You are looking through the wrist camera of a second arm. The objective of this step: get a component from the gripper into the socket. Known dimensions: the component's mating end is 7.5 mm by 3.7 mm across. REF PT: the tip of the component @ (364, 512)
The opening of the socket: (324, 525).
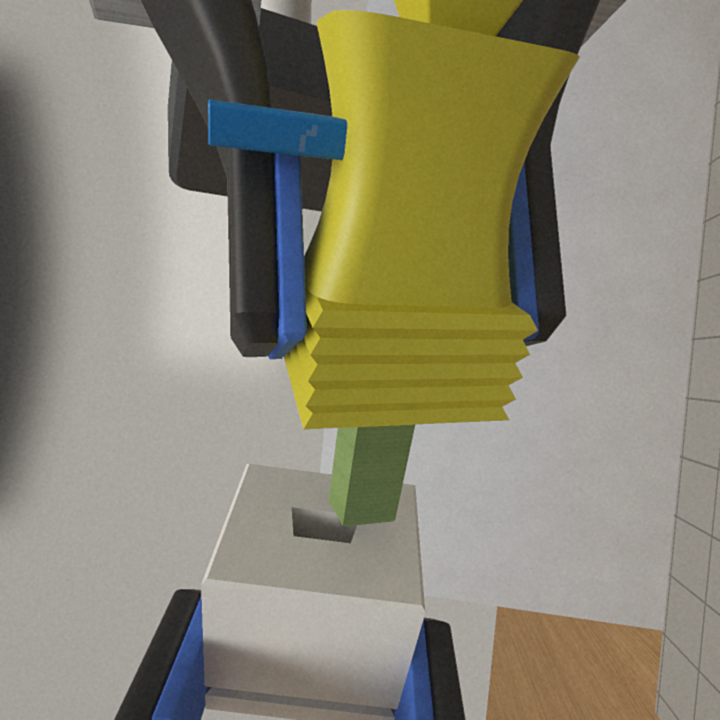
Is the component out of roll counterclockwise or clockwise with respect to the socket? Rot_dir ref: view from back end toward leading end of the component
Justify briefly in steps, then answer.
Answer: Across its leading end, its midline runs from (332, 515) to (395, 509)
Matched to the socket, that would run from (331, 507) to (397, 516)
So it's rolled about 17° counterclockwise
Answer: Counterclockwise
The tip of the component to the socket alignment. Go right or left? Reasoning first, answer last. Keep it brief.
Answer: Leading end at (364, 512), socket at (324, 525)
Gap along the axis ≈ 2.6 mm
Pushed straight in, it lands at (361, 529)
Its miss has a component of 37.5 px right
Scale that way ≈ 8.86 px/mm
Offset = 37.5 / 8.86 = 4.2 mm
Answer: Left
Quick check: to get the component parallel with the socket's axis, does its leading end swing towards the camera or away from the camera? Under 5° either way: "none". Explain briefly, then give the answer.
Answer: Leading end at (364, 512)
30 mm back along its center line: (411, 243)
If it were straight, that would be at (411, 245)
The difference has a component of 2.3 px away from the camera
At about 3.05 px/mm, that's 2.3 / 3.05 = 0.8 mm
Its back end leans asin(0.8 / 30) = 2° that way, so its leading end points towards the camera
Answer: none
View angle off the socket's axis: 44°
